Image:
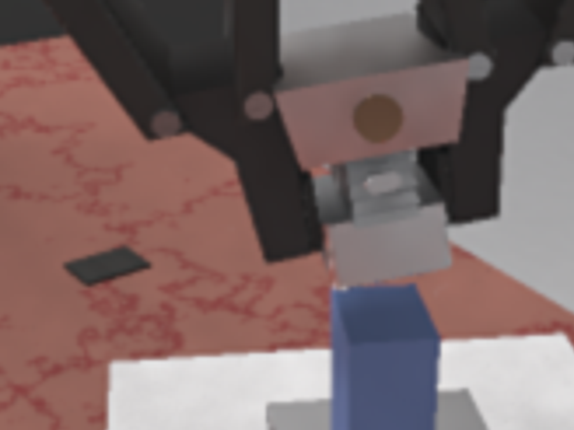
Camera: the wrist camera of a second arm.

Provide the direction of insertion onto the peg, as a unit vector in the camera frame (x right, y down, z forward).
[-0.10, 0.87, 0.48]

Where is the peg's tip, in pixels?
[384, 312]

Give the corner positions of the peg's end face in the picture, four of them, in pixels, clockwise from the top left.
[331, 287], [415, 283], [441, 338], [349, 344]

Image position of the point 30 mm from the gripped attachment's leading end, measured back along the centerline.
[357, 97]

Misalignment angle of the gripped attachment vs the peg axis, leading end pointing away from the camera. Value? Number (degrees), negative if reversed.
-1

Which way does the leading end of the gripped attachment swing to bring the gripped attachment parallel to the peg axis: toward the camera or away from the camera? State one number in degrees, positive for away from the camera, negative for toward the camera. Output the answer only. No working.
1

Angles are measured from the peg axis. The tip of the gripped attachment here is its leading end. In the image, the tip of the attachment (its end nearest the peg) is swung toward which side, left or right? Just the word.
right

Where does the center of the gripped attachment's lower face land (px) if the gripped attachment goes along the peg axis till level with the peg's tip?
[377, 319]

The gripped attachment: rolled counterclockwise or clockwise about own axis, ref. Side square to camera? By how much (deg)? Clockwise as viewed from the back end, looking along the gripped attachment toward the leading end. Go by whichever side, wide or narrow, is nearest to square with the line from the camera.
Counterclockwise, 7°

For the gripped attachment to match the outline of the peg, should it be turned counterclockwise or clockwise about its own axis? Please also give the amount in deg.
0°

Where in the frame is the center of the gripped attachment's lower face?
[380, 251]

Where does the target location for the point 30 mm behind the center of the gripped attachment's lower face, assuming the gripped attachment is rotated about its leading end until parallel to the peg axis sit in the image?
[388, 97]

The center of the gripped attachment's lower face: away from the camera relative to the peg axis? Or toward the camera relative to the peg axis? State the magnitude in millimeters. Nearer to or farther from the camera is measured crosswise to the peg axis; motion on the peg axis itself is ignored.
Toward, 3 mm

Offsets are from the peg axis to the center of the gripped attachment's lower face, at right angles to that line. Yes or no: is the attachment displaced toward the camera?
Yes
